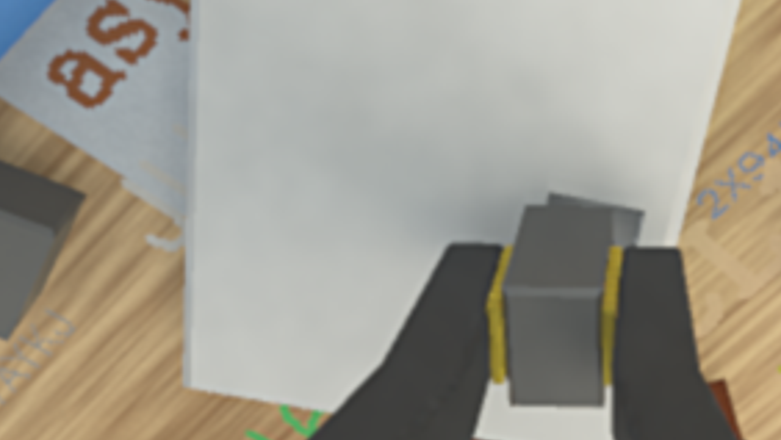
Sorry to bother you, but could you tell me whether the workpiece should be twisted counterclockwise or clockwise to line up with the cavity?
Clockwise
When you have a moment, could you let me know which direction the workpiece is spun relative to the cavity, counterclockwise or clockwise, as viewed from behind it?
Counterclockwise
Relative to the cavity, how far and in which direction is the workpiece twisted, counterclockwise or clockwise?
It's twisted 12° counterclockwise.
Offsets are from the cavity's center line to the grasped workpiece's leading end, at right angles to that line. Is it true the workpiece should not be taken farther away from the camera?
No
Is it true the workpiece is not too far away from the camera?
Yes
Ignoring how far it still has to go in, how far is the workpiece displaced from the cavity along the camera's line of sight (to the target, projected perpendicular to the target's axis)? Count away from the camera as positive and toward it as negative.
-1.3 mm
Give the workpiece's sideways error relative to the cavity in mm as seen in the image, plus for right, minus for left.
-1.8 mm
